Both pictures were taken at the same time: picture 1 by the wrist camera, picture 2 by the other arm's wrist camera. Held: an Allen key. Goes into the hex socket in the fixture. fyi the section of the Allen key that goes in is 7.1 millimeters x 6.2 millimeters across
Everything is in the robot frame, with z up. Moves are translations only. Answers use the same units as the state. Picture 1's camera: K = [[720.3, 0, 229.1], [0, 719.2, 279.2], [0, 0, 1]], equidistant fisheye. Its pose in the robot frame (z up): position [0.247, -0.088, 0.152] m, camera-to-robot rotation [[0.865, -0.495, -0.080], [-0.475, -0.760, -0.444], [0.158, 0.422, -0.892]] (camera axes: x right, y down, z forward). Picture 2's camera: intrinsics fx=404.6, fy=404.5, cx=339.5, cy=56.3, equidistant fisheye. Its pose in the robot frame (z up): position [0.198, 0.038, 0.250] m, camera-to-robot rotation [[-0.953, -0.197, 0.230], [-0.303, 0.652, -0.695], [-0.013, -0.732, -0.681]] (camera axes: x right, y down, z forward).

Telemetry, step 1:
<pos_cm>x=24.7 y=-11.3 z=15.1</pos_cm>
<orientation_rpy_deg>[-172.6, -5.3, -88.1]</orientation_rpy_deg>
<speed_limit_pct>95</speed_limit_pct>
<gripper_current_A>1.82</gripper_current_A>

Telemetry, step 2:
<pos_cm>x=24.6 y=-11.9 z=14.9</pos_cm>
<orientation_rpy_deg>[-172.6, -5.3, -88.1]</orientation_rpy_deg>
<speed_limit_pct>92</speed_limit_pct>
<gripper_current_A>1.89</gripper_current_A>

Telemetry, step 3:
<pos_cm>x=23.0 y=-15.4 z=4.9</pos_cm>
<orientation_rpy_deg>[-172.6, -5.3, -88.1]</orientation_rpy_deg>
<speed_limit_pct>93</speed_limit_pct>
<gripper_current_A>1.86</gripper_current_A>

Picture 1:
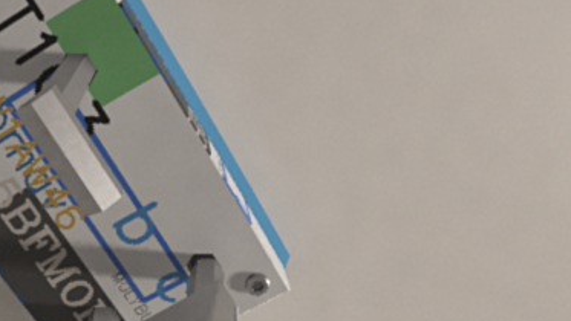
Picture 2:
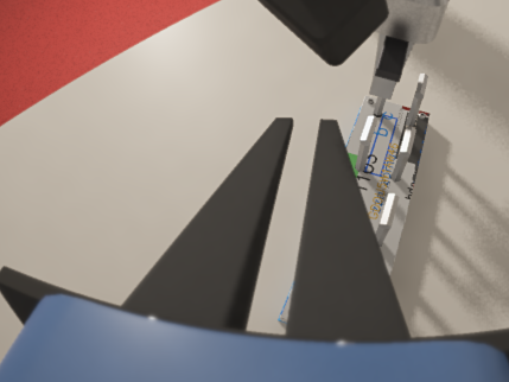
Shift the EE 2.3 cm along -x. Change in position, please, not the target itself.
x=-2.3 y=0.0 z=0.0

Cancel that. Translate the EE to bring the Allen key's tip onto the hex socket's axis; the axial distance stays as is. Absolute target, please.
x=22.9 y=-15.3 z=4.9

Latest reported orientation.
[-172.6, -5.3, -88.1]
